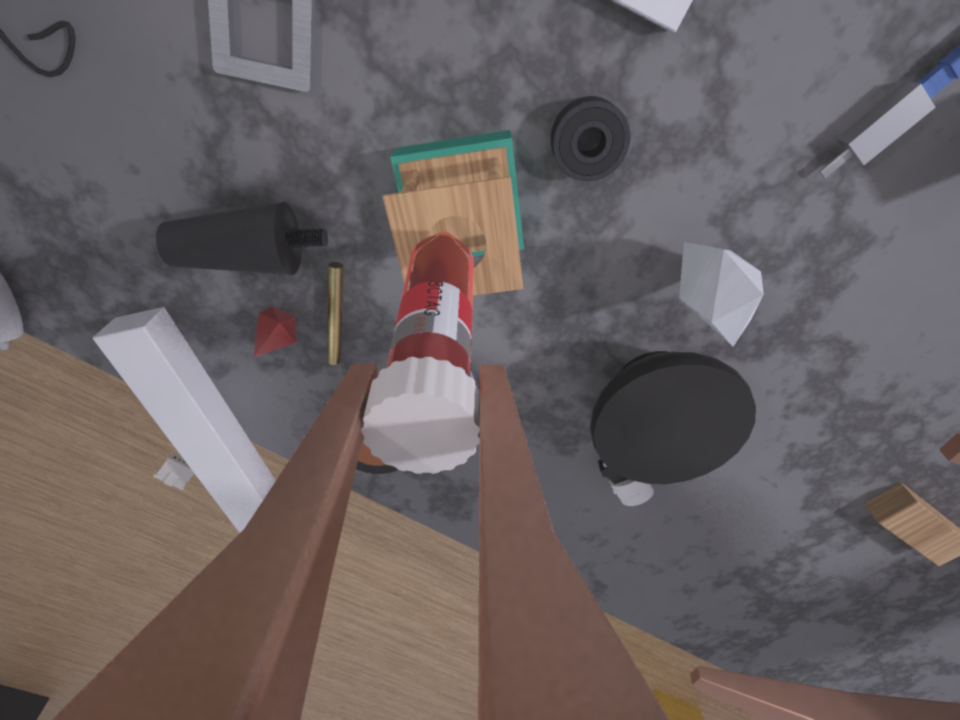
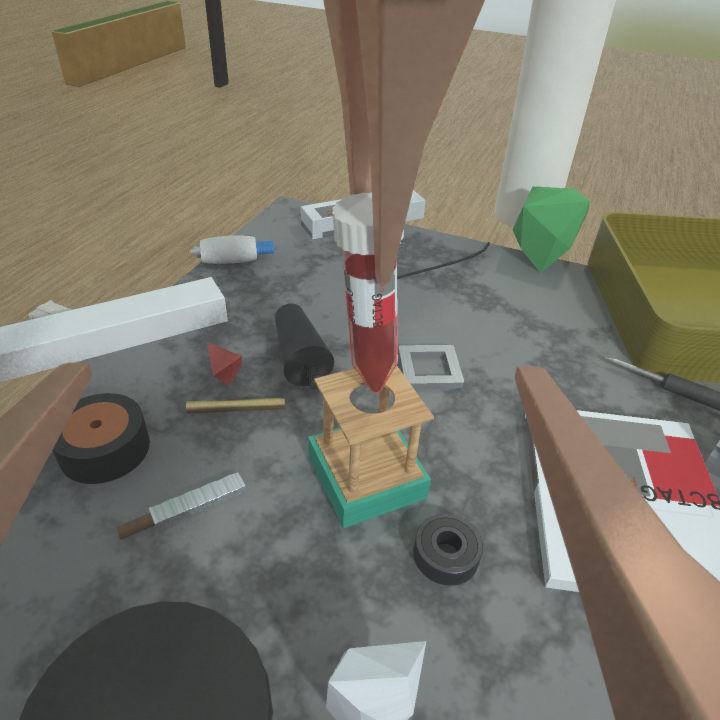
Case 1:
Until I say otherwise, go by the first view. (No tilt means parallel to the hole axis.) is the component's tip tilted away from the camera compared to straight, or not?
no
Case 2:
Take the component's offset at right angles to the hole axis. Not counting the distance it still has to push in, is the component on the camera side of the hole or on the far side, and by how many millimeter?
On the camera side, 2.4 mm.
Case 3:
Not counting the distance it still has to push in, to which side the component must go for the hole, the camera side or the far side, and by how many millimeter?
To the far side, 2.4 mm.
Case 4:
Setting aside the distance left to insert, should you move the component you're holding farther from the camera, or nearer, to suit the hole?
Farther
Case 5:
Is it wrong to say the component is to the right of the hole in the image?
Yes
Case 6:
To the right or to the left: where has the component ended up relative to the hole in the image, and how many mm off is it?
To the left, 4.4 mm
